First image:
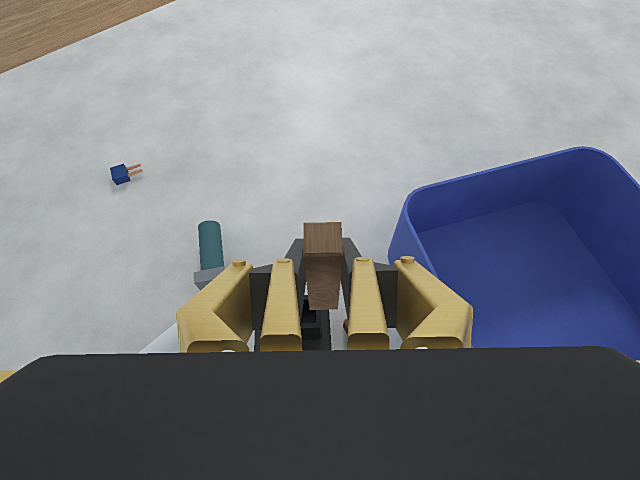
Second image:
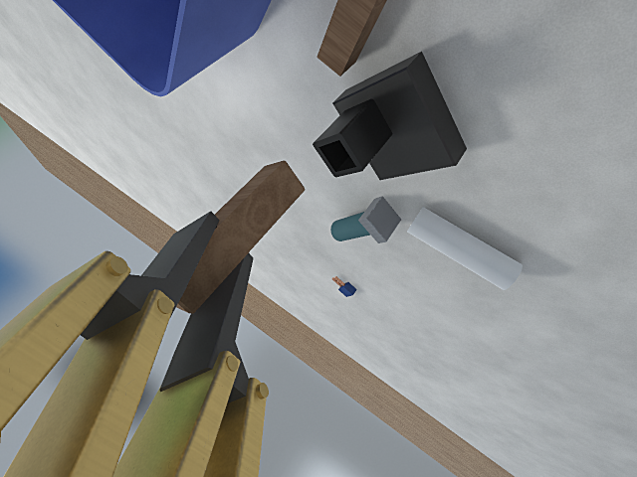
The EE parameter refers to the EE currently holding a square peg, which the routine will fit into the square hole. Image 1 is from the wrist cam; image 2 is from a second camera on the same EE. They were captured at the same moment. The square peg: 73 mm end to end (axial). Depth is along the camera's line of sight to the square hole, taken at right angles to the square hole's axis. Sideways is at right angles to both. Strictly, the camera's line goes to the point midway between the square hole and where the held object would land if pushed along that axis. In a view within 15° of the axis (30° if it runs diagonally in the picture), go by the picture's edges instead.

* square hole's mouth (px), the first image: (303, 311)
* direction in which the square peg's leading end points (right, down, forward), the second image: [0.56, -0.70, 0.45]
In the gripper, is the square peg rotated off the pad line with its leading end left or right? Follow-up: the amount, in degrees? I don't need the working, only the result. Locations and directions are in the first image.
left, 0.1 degrees
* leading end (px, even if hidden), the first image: (323, 297)
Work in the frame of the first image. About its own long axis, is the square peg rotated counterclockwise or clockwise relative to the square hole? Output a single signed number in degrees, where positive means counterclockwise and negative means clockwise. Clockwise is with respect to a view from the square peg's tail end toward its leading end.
-2.2
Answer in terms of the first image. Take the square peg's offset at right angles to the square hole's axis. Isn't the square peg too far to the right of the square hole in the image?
Yes
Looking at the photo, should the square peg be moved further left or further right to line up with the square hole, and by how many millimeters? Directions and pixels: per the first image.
Further left, 13.4 mm
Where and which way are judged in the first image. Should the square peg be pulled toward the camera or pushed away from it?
pushed
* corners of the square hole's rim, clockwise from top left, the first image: (291, 300), (315, 298), (316, 322), (291, 324)
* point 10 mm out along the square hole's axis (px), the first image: (303, 306)
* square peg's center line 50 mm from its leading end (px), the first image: (323, 261)
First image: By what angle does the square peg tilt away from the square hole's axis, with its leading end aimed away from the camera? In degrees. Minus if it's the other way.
0.0
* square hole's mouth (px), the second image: (337, 156)
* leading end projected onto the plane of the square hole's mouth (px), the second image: (326, 134)
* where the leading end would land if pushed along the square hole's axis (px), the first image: (323, 314)
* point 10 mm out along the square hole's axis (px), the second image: (327, 168)
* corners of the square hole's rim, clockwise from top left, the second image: (318, 147), (339, 139), (356, 166), (335, 172)
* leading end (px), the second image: (286, 176)
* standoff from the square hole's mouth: 34.6 mm
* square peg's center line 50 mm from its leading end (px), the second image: (211, 253)
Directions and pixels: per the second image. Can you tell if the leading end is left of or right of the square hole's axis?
left
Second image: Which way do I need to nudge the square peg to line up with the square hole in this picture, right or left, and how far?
Right, 11.9 mm
